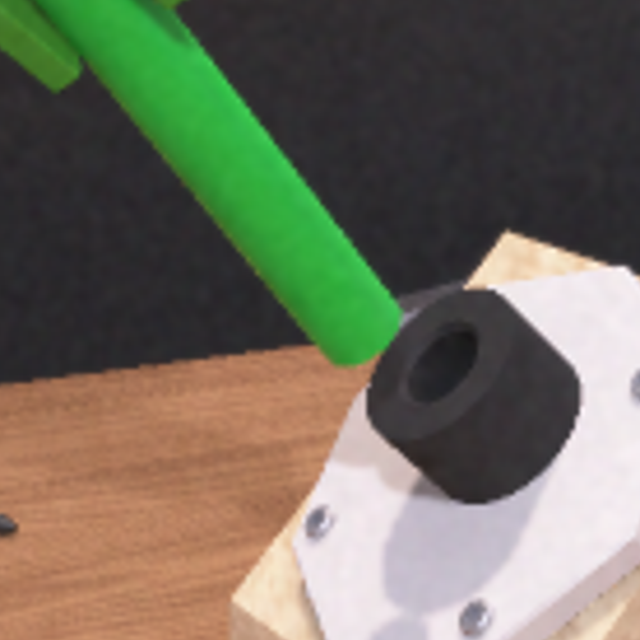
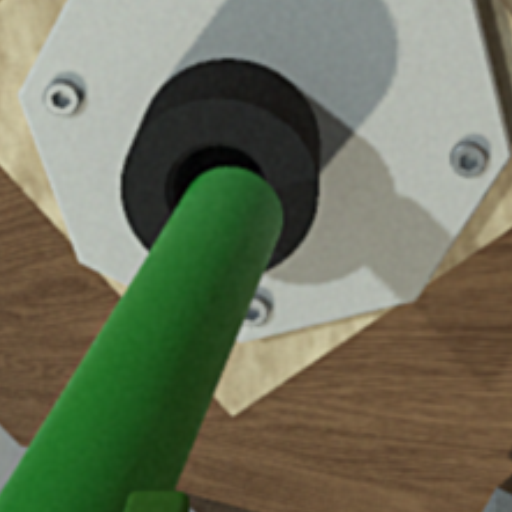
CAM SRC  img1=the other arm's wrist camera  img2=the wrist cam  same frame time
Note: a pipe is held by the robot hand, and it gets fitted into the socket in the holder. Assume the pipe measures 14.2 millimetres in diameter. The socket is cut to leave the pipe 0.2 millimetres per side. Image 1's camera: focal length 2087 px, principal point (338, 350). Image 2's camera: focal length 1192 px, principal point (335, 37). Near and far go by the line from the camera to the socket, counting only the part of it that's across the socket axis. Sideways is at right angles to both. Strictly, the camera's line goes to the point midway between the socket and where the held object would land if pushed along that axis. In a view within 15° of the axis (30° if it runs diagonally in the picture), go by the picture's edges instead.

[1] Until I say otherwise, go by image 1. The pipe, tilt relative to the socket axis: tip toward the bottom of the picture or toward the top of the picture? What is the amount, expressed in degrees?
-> down, 7 degrees

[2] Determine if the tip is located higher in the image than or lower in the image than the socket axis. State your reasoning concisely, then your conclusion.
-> Tip at (362, 332), socket at (438, 362)
Gap along the axis ≈ 16.1 mm
Pushed straight in, it lands at (423, 389)
Its miss has a component of 29.7 px toward the bottom of the picture
Scale that way ≈ 6.11 px/mm
Offset = 29.7 / 6.11 = 4.9 mm
So: lower

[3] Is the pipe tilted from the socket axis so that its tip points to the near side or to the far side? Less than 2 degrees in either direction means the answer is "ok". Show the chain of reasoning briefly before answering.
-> If it were straight, the pipe would be seen about 58° from end-on
It's seen about 54° from end-on
Its rear end leans 58 - 54 = 4° to the near side, so its tip points to the far side
So: far side

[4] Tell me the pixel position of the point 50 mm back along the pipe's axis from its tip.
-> (190, 113)

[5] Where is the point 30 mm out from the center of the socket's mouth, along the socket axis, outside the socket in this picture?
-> (324, 253)

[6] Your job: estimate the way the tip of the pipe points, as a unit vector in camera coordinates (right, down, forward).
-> [0.51, 0.63, 0.59]

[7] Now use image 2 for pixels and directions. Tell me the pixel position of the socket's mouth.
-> (219, 192)

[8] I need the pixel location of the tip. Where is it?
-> (232, 214)

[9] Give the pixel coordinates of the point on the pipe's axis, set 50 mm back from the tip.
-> (122, 430)

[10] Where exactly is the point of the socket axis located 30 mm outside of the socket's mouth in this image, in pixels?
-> (198, 289)

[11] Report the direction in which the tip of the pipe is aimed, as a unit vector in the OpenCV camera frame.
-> [0.14, -0.29, 0.95]

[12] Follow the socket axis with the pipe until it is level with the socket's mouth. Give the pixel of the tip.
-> (241, 168)
